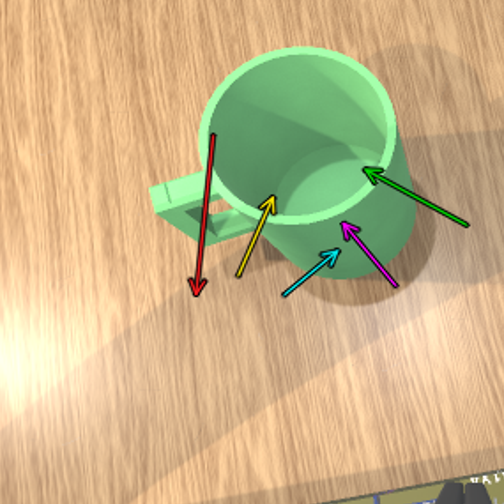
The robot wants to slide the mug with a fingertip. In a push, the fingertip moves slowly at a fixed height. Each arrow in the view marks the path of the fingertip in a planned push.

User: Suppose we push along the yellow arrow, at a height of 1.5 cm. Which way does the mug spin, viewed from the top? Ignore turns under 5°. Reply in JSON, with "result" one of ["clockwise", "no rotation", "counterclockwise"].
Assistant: {"result": "clockwise"}
